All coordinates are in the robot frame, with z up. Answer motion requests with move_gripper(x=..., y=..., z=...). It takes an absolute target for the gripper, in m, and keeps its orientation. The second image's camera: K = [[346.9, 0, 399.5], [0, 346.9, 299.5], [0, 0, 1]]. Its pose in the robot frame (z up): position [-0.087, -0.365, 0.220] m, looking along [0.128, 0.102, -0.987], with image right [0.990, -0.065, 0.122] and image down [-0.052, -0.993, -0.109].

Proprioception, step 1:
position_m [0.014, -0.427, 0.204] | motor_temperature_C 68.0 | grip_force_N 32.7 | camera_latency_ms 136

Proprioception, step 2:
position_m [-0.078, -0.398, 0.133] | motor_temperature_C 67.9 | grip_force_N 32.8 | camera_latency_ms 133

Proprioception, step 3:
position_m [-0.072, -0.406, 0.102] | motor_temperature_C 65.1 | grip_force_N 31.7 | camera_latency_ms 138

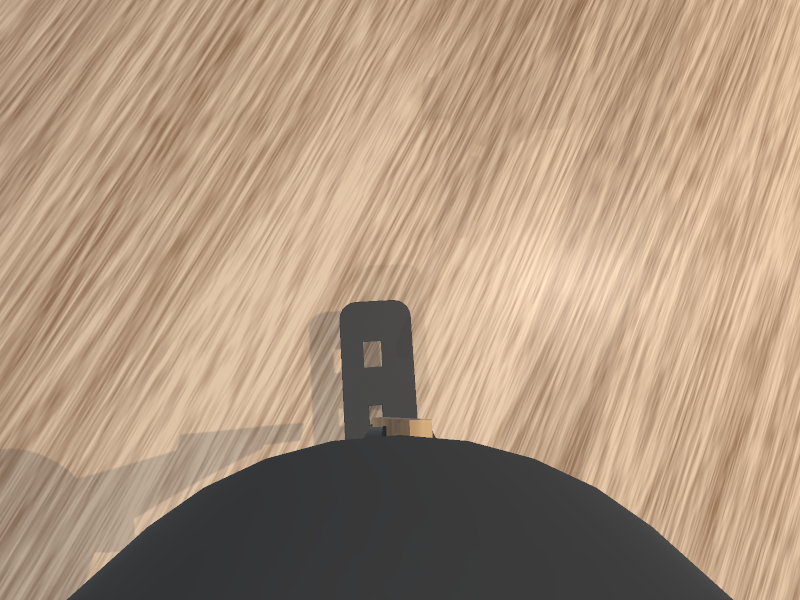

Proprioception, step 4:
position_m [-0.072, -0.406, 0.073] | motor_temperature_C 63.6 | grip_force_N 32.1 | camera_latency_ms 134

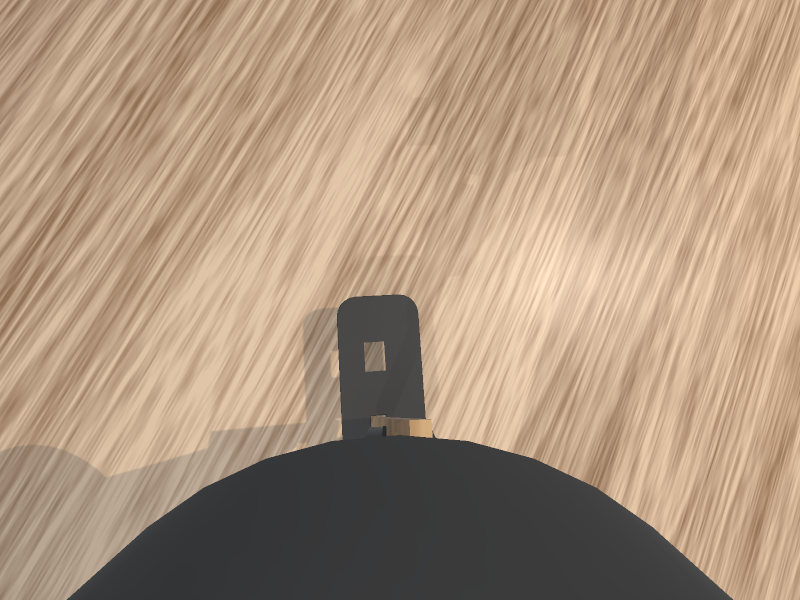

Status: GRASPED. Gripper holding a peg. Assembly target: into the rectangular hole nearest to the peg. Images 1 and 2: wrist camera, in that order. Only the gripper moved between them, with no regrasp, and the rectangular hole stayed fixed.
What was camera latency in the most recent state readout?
134 ms
